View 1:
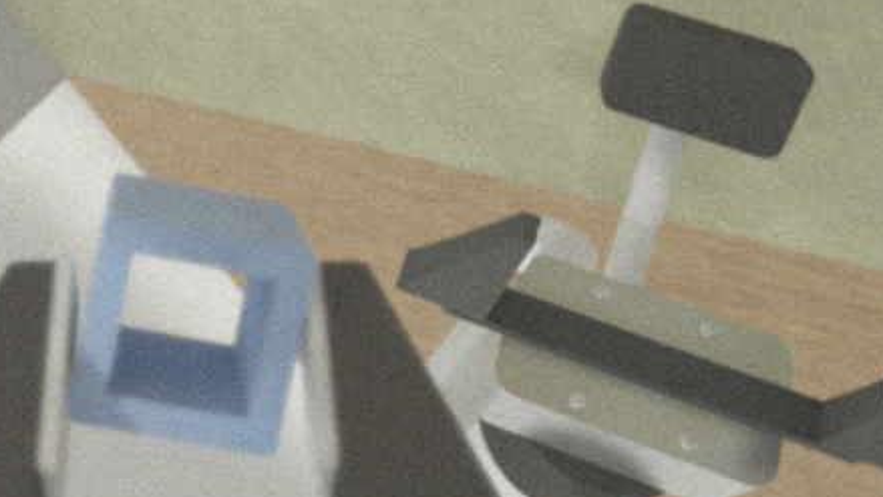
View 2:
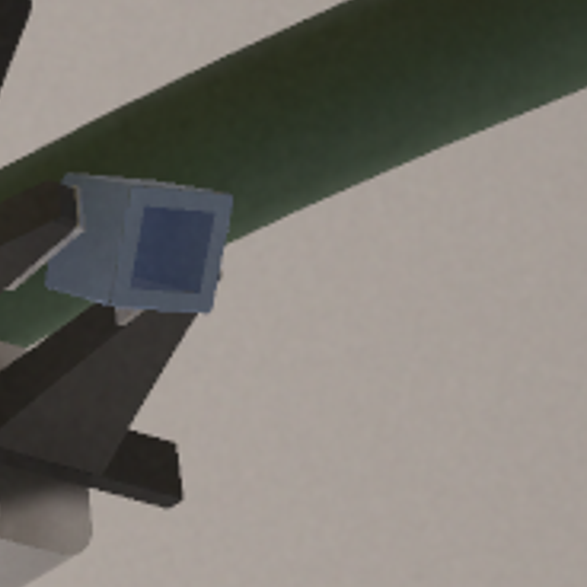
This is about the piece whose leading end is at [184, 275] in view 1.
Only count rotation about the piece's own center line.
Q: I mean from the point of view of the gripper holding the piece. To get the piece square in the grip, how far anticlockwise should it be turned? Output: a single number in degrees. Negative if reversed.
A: 11
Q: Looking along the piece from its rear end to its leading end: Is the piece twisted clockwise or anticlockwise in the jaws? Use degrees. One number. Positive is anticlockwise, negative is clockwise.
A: -11
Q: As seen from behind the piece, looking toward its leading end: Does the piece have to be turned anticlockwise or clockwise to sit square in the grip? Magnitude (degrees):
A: 11 degrees anticlockwise
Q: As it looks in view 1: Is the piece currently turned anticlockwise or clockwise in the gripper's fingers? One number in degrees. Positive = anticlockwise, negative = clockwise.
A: -11
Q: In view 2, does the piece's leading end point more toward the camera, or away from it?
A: toward
